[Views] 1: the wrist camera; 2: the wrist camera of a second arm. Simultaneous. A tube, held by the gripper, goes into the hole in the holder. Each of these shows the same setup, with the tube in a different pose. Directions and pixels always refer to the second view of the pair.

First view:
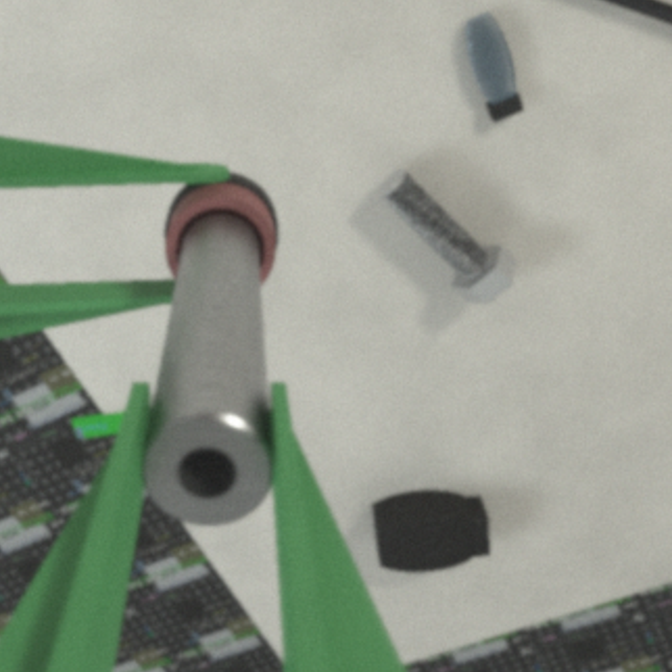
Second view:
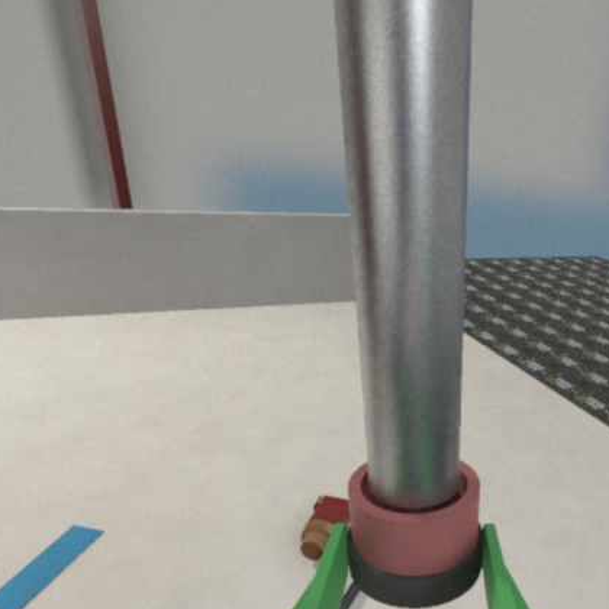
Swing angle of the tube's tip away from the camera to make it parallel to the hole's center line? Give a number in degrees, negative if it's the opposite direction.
0
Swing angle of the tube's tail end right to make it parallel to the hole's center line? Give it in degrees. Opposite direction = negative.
0
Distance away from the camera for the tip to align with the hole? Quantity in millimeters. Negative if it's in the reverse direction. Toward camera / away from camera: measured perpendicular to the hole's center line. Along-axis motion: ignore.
0
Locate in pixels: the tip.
(414, 482)

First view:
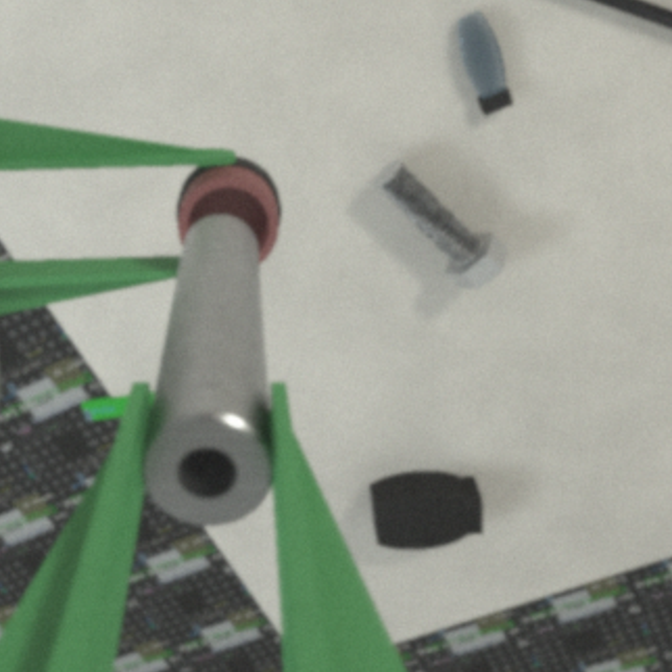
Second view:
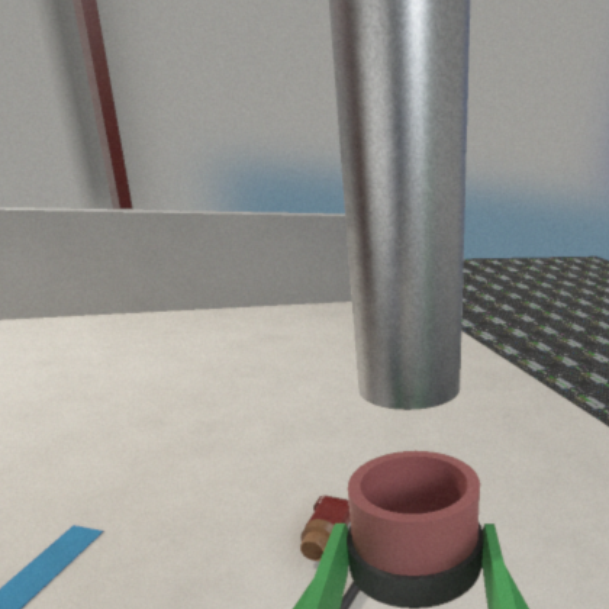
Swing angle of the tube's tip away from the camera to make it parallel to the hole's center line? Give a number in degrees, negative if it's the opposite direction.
0
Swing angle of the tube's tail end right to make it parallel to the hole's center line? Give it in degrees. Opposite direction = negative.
0
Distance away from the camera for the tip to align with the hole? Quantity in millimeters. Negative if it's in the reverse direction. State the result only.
2
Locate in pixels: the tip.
(409, 388)

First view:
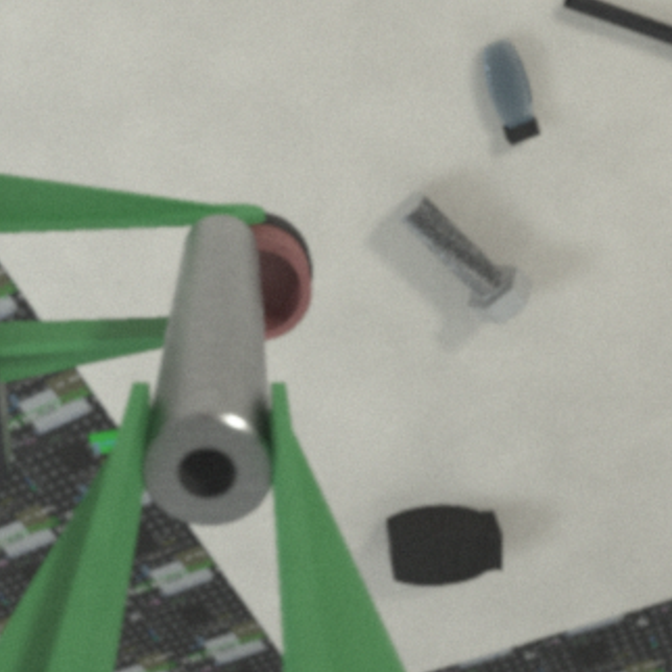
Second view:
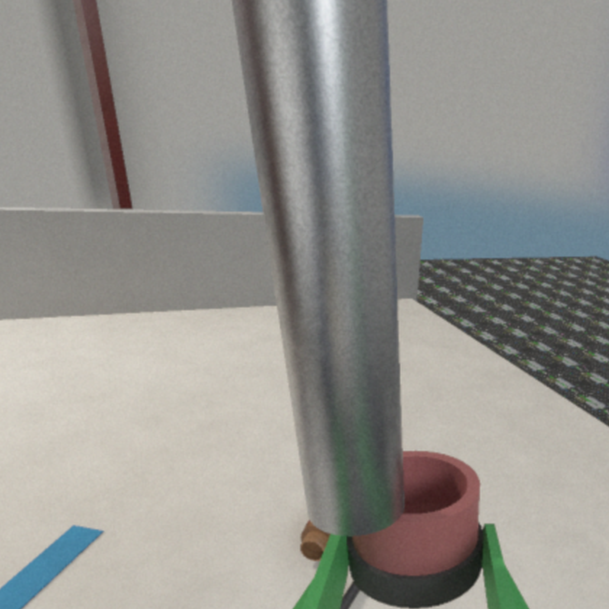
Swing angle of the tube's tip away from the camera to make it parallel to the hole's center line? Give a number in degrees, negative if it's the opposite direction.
0
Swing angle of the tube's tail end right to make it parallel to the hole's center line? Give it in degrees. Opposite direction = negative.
0
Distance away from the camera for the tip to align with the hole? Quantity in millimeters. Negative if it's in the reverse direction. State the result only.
10
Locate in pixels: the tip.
(356, 506)

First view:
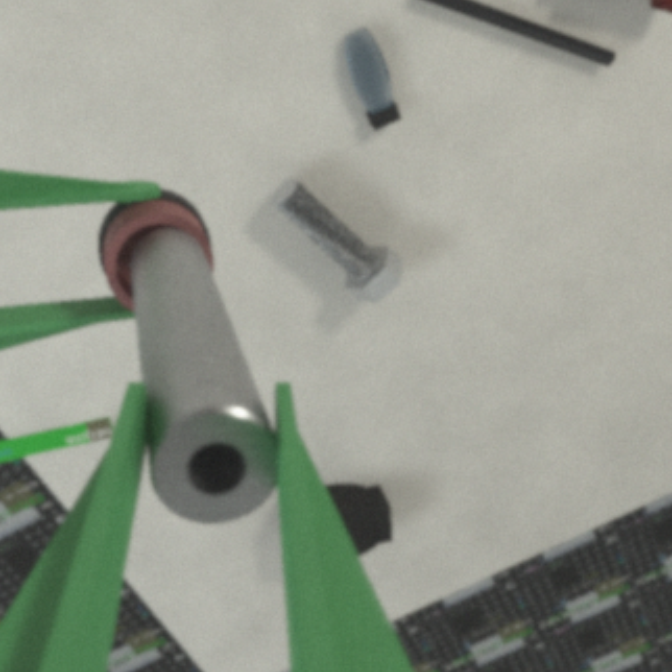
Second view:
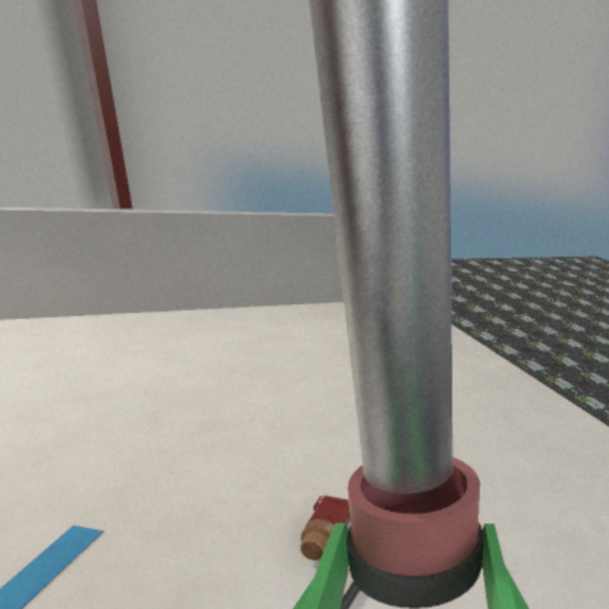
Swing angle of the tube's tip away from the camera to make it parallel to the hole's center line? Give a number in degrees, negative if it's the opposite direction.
-1
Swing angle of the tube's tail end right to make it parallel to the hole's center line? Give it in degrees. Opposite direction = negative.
2
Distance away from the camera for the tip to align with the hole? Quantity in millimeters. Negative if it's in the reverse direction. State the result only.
-2
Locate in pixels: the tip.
(408, 467)

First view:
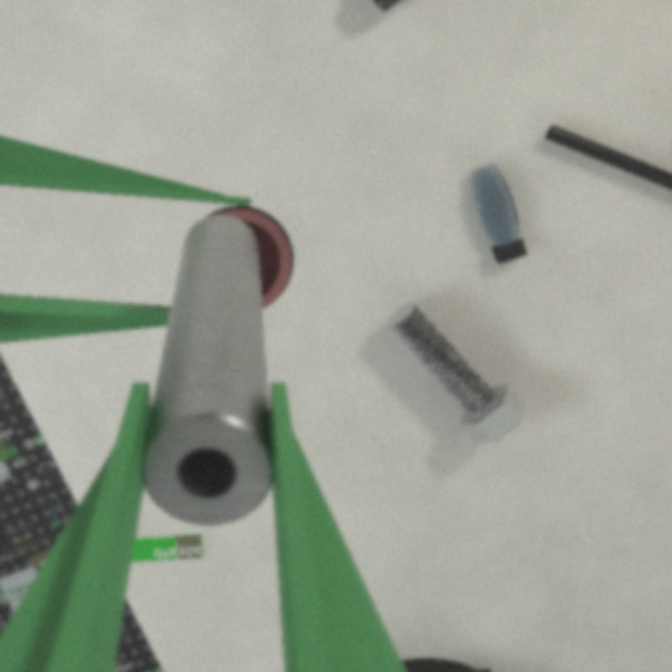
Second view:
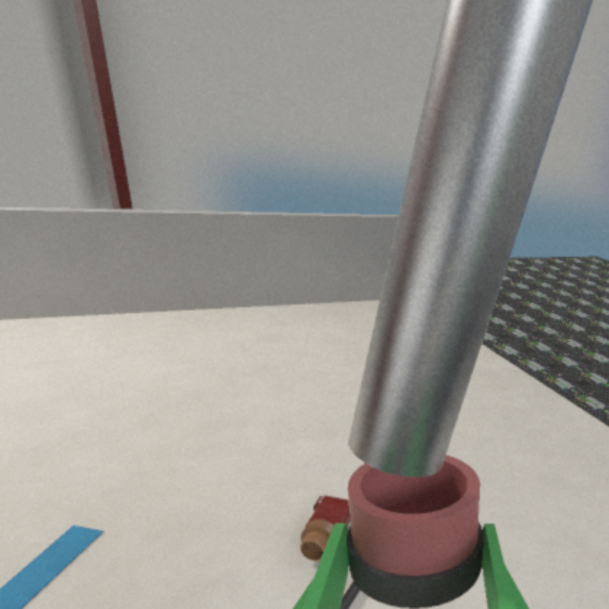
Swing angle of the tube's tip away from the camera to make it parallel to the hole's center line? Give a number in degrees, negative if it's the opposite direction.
2
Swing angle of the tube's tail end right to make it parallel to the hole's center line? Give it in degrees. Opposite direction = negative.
-16
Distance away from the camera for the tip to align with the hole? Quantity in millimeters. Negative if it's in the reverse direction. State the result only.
5
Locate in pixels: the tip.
(396, 451)

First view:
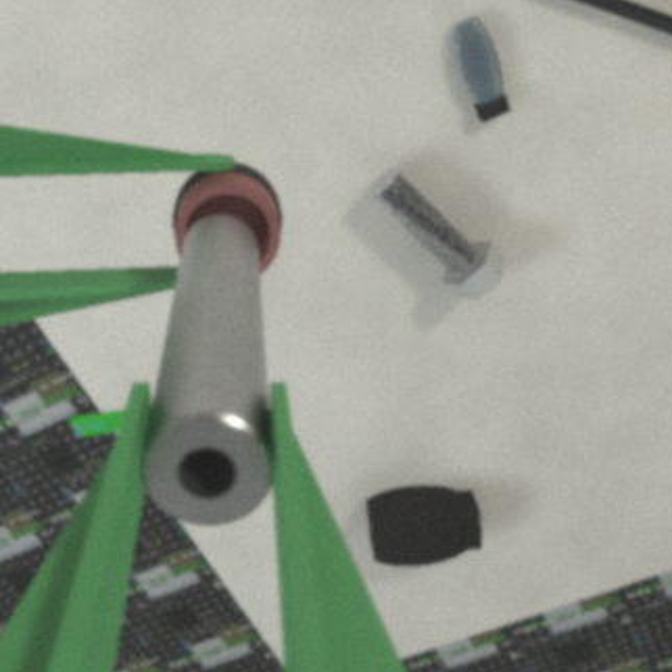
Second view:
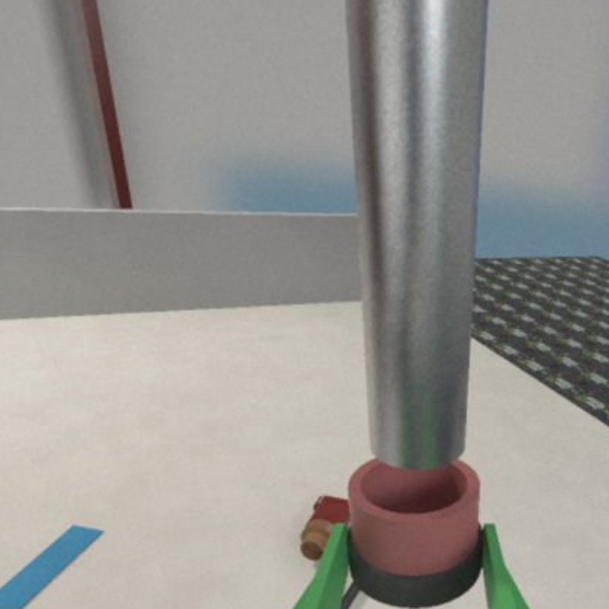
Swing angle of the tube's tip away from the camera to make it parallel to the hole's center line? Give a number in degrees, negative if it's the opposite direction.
-1
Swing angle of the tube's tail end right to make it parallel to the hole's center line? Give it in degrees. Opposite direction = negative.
-1
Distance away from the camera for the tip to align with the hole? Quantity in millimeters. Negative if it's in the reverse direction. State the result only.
2
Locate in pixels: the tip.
(417, 444)
